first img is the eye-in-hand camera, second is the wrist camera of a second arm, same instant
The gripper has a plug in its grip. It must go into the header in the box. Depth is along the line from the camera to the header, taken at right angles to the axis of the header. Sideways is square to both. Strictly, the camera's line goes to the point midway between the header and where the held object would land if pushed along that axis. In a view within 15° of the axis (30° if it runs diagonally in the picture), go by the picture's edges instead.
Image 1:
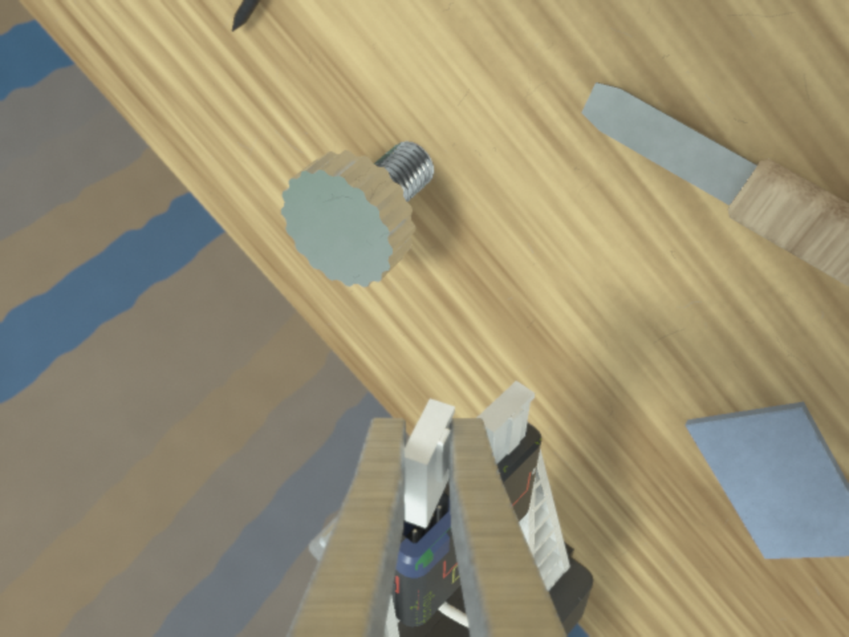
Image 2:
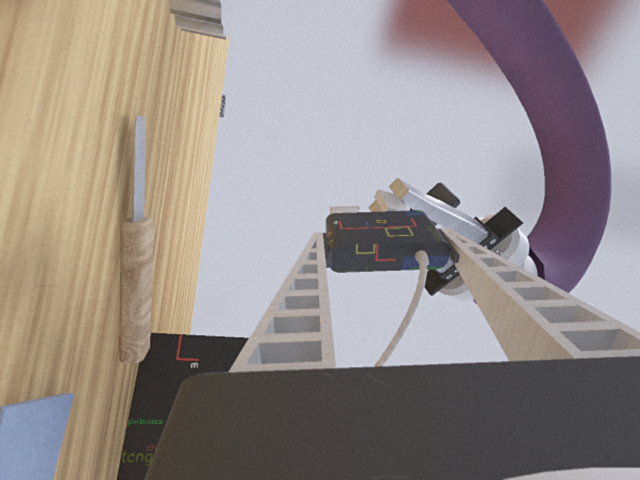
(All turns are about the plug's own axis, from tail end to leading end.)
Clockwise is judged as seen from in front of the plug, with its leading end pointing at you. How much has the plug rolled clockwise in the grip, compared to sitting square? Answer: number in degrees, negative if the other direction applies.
-22

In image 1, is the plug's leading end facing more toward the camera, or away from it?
Away

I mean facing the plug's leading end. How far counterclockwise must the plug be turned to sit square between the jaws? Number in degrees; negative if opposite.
-22

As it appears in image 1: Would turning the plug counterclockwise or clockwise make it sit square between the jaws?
Counterclockwise

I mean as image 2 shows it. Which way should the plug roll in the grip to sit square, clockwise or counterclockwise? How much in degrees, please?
22° clockwise
